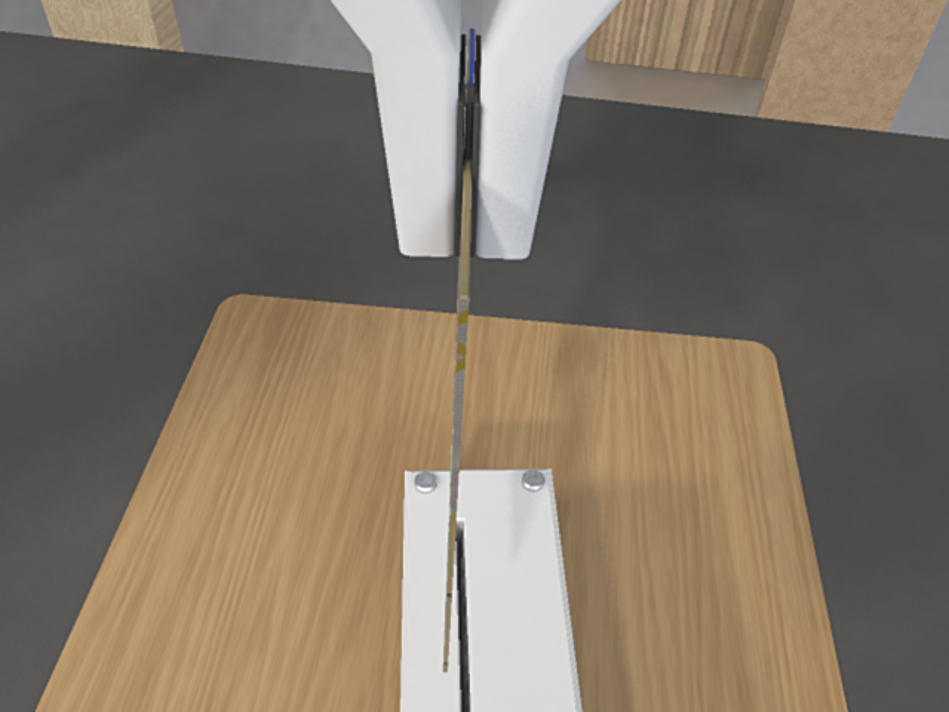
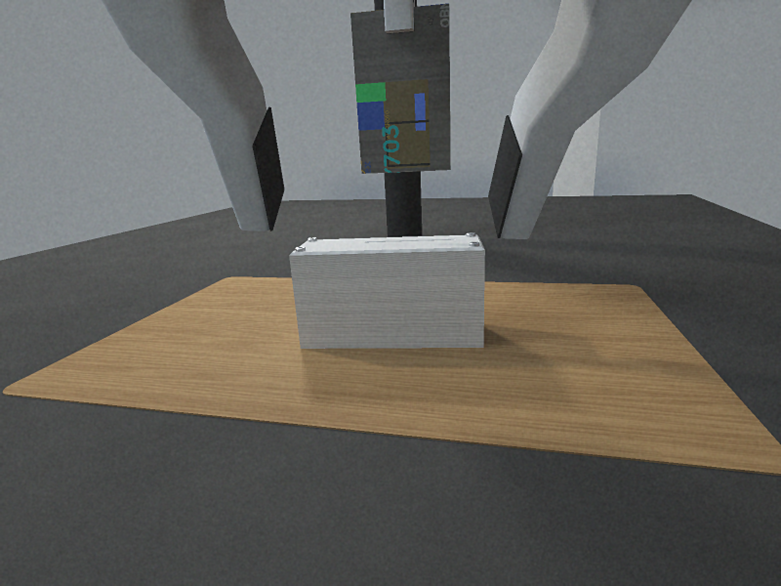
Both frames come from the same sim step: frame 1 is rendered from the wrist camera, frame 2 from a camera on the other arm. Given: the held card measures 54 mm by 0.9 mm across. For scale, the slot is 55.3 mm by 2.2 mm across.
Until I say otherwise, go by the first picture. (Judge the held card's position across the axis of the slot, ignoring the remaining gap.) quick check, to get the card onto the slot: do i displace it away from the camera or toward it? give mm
away from the camera, 1 mm
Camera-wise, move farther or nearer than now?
Farther
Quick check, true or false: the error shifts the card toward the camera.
True
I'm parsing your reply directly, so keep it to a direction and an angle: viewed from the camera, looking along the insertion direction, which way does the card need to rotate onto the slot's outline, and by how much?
counterclockwise 3°
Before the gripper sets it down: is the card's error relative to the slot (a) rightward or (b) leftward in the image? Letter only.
b
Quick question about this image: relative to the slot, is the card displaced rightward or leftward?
It's displaced leftward.
